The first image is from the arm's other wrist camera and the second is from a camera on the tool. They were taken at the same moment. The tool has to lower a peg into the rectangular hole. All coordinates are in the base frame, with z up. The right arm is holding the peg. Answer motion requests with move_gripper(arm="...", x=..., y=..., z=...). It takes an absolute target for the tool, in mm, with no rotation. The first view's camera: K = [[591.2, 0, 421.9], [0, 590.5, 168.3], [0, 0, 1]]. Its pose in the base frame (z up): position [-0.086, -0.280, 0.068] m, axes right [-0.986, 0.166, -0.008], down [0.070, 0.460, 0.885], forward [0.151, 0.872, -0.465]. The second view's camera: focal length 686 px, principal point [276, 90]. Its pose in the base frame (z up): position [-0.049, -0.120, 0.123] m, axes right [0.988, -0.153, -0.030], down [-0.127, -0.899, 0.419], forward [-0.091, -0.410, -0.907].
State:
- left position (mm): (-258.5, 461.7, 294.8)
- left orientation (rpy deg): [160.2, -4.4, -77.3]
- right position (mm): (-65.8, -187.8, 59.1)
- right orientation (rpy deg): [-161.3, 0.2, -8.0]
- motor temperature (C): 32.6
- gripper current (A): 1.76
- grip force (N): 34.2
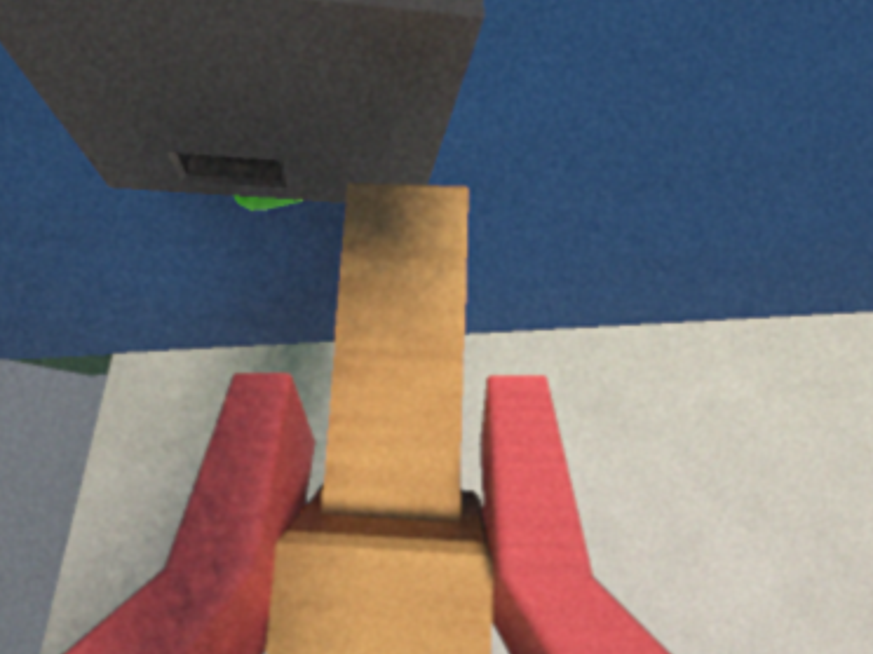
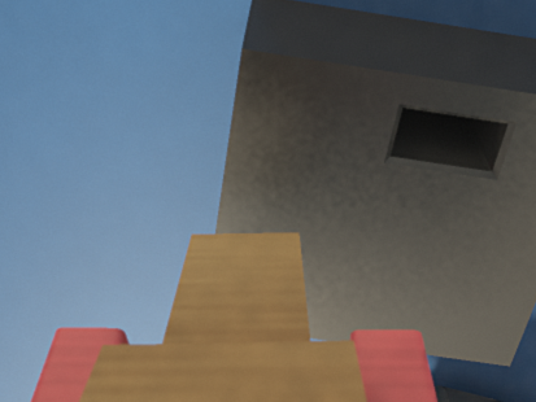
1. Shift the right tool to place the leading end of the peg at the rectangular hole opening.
move_gripper(arm="right", x=-27.6, y=-176.8, z=46.8)

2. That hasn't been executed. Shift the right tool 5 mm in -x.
move_gripper(arm="right", x=-70.8, y=-187.8, z=59.1)
